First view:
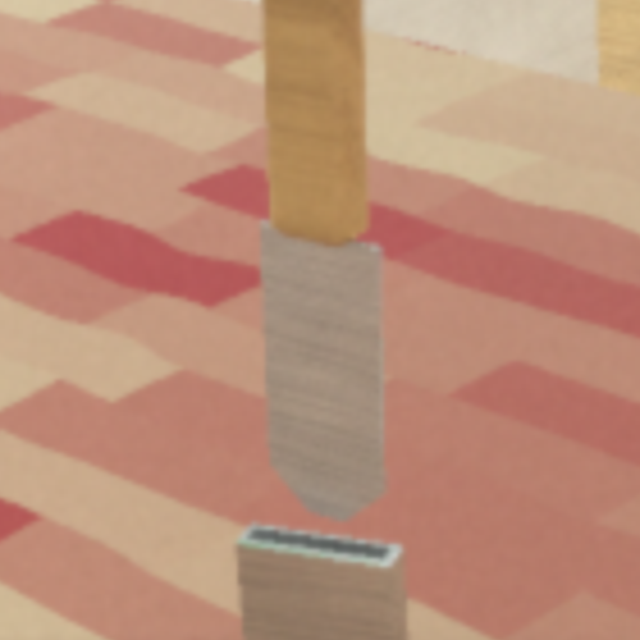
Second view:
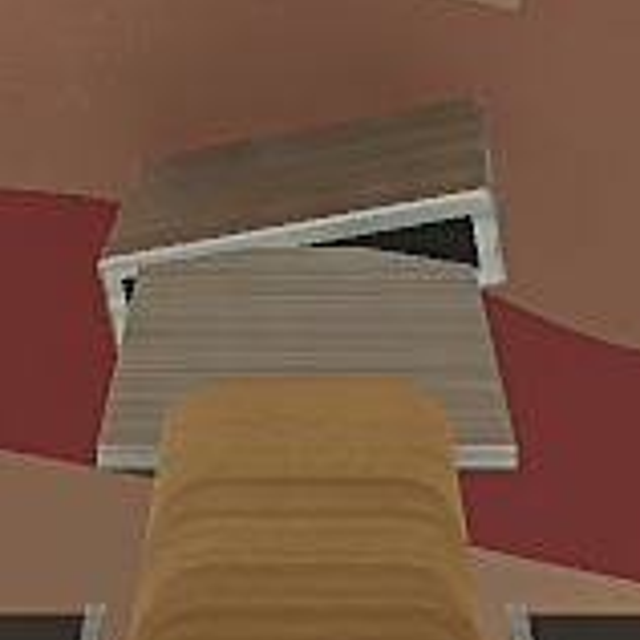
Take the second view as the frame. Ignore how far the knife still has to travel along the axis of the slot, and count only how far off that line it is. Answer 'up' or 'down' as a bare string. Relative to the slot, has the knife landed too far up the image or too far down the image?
up
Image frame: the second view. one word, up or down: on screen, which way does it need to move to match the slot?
down
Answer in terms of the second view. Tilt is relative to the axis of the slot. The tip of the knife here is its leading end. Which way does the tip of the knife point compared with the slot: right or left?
Left
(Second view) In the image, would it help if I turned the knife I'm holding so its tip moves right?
Yes
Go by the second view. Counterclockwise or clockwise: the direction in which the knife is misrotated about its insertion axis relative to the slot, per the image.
clockwise
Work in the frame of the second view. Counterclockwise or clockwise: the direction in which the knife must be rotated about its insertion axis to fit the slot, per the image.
counterclockwise
